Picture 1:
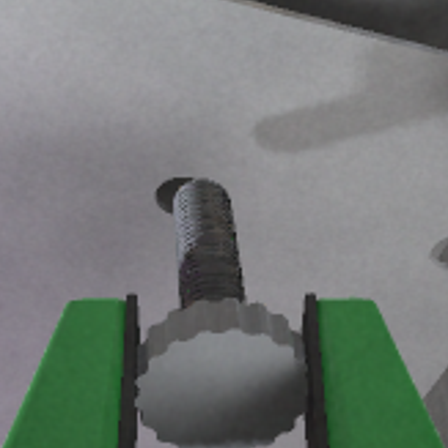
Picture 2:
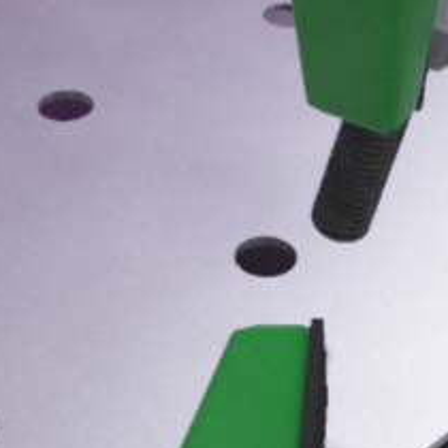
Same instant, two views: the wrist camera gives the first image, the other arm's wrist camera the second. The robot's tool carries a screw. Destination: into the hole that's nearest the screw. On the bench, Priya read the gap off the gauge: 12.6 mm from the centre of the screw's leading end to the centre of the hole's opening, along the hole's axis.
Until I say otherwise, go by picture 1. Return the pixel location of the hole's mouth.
[183, 196]

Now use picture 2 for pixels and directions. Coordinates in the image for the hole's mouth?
[265, 256]

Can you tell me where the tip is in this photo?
[339, 221]

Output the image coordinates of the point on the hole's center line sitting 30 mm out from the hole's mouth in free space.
[281, 65]

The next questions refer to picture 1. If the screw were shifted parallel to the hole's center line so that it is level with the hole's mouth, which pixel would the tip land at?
[201, 141]

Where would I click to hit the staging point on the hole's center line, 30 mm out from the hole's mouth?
[180, 352]

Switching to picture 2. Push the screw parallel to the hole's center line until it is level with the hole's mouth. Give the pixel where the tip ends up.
[331, 299]

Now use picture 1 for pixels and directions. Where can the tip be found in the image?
[201, 201]

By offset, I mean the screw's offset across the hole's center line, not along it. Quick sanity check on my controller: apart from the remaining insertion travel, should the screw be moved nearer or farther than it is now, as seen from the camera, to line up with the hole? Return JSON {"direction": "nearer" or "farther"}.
{"direction": "farther"}

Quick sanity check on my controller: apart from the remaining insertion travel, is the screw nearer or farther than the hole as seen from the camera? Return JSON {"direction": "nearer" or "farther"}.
{"direction": "nearer"}

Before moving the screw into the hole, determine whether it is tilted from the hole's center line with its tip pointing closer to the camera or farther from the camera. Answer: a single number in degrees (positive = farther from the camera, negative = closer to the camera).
+12

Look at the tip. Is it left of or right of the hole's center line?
right

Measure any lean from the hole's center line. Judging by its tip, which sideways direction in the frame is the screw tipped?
Left

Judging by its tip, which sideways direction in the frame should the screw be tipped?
Right

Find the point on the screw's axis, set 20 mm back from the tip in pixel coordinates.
[211, 288]

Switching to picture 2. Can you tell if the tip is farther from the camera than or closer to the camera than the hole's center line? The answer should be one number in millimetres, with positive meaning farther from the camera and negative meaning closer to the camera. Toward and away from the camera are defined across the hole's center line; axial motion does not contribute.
-8

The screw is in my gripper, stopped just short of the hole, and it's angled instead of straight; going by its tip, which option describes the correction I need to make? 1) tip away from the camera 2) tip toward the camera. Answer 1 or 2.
2
